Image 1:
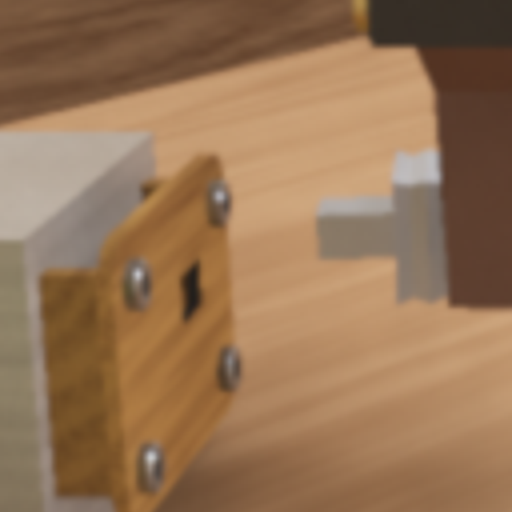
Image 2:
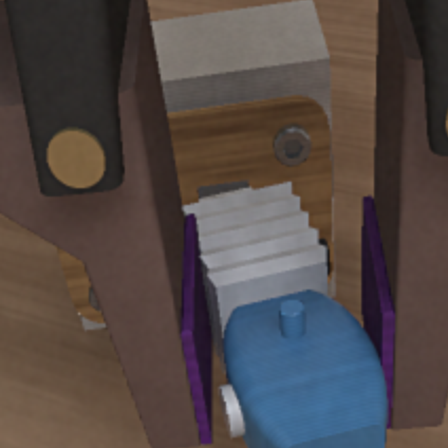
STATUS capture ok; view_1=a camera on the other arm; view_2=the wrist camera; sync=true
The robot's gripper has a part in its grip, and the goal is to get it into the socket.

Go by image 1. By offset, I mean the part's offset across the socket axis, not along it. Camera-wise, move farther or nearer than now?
Farther

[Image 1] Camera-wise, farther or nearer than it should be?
Nearer

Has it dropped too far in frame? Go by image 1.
No

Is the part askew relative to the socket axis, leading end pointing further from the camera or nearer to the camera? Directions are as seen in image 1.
Nearer

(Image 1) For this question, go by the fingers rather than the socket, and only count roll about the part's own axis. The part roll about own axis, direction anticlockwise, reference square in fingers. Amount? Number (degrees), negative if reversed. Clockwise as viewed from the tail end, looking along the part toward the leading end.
0
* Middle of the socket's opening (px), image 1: (191, 291)
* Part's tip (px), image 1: (319, 229)
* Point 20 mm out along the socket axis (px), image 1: (369, 292)
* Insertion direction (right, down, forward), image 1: [-0.99, 0.01, 0.14]
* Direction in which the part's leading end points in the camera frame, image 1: [-1.00, 0.03, -0.02]
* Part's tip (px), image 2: (227, 210)
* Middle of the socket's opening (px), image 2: (225, 201)
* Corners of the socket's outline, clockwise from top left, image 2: (197, 187), (248, 180), (251, 215), (202, 222)
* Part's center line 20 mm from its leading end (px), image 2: (265, 298)
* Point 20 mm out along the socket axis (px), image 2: (234, 281)
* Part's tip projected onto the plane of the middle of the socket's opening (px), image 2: (220, 153)
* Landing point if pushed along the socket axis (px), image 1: (187, 228)

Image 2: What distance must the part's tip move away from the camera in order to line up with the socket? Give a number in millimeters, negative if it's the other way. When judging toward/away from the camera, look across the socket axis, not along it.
+7
